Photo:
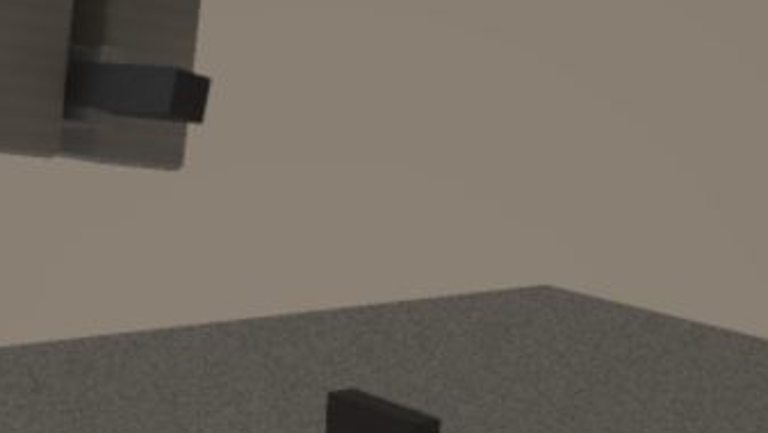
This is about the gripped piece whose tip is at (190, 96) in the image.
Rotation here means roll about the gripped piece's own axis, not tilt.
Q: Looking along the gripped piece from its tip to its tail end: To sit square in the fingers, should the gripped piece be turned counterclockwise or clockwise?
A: Counterclockwise
